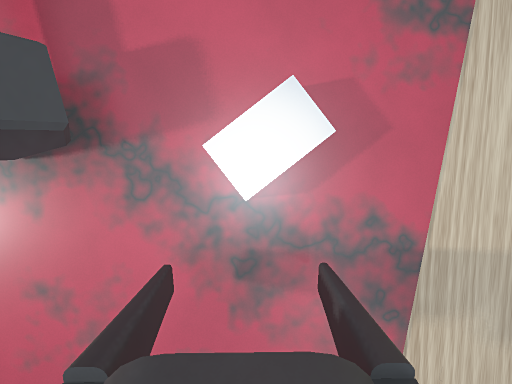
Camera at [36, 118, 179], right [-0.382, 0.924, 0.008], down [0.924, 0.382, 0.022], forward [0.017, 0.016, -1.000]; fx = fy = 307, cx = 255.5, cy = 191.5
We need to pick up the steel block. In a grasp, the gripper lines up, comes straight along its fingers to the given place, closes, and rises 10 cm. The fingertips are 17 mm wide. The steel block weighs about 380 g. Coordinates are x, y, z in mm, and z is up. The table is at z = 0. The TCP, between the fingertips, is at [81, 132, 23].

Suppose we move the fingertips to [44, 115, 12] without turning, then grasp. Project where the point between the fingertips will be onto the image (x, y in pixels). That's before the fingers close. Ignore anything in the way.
[241, 197]

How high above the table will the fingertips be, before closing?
12 mm

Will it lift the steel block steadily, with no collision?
No.

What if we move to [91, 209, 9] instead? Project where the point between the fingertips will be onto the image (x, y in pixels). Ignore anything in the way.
[365, 337]

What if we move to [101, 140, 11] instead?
[246, 309]
